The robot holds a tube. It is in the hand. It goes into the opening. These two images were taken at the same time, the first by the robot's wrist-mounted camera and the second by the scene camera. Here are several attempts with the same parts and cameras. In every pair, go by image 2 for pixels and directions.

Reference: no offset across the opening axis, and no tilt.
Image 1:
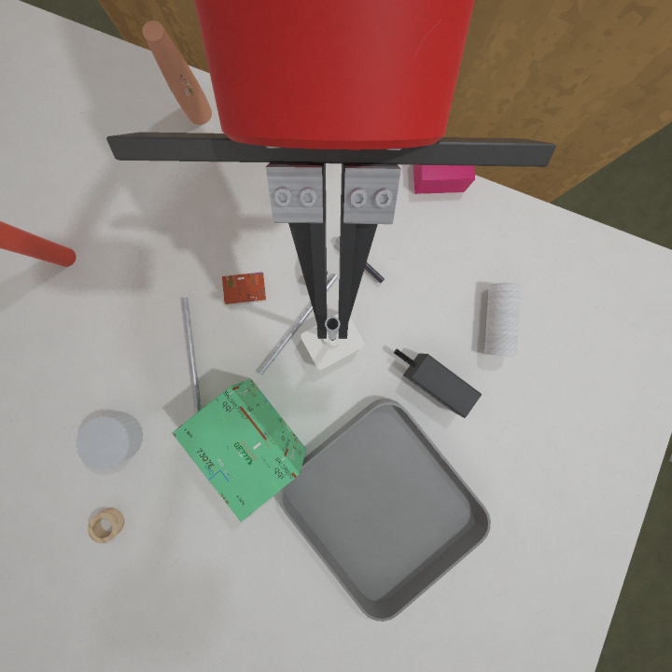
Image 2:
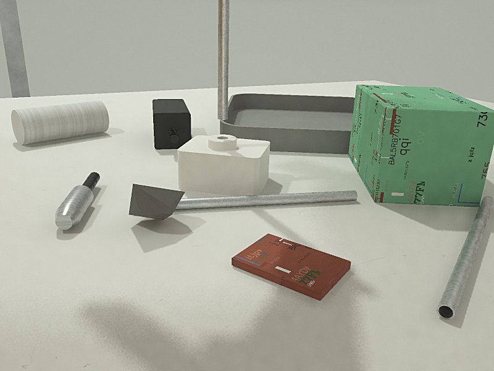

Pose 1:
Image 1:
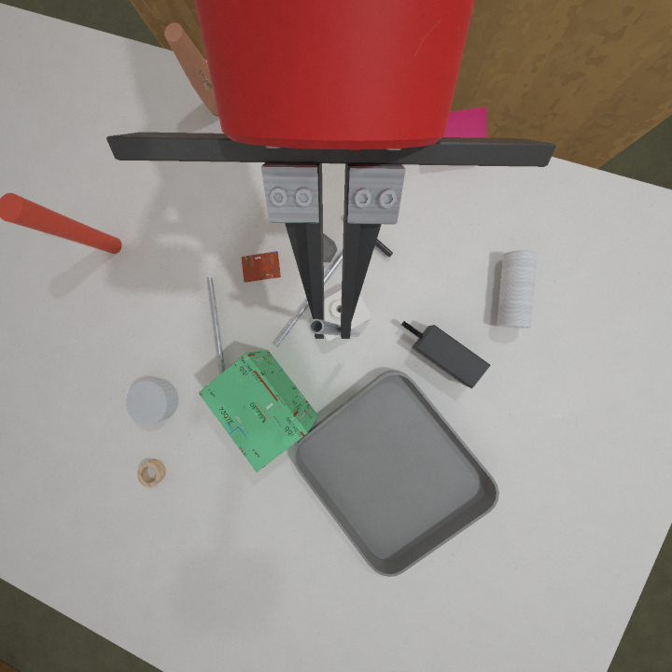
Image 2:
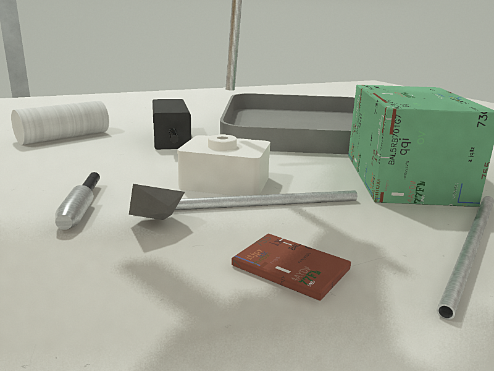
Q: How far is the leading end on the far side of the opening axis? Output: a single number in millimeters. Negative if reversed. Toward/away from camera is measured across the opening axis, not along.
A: 29

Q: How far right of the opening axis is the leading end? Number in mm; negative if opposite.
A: 4

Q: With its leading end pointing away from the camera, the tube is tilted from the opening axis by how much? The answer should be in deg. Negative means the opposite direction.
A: 4
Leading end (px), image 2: [230, 89]
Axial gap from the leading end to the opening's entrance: 24 mm
